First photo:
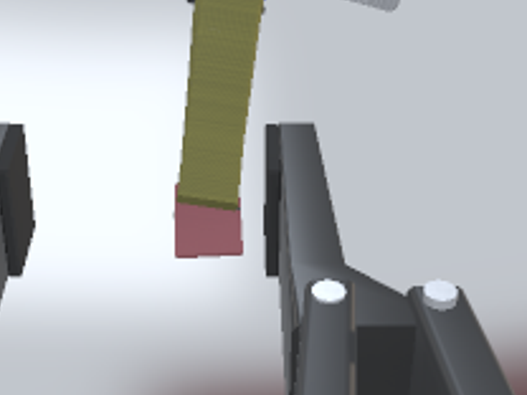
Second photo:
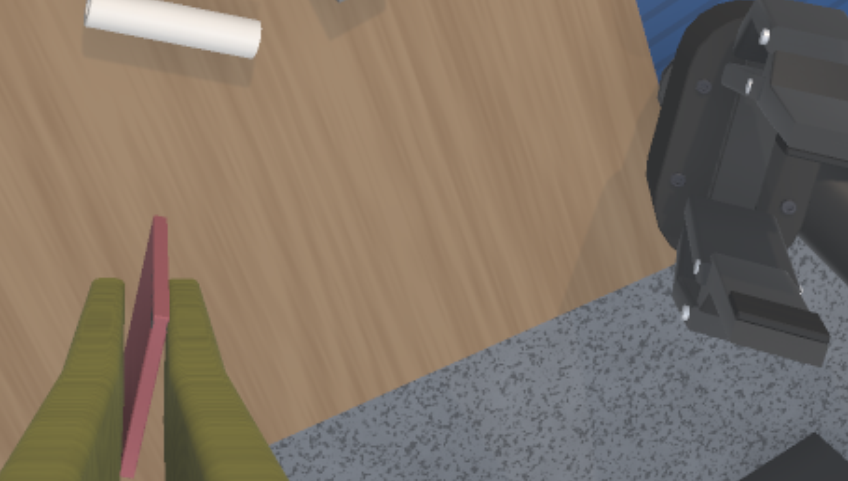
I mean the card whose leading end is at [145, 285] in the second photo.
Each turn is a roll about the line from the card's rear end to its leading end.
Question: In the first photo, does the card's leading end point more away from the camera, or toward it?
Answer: Toward

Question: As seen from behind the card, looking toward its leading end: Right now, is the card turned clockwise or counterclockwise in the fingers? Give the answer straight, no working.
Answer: Clockwise

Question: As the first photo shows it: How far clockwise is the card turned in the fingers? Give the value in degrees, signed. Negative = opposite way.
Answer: -10
